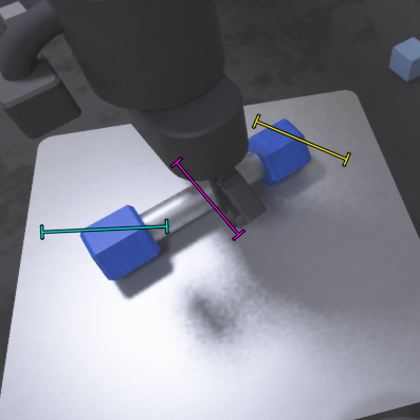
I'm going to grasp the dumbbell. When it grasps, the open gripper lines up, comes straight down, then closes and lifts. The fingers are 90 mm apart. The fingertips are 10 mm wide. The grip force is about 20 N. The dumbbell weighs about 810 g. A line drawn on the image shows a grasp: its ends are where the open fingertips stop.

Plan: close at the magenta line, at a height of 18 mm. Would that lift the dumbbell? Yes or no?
Yes
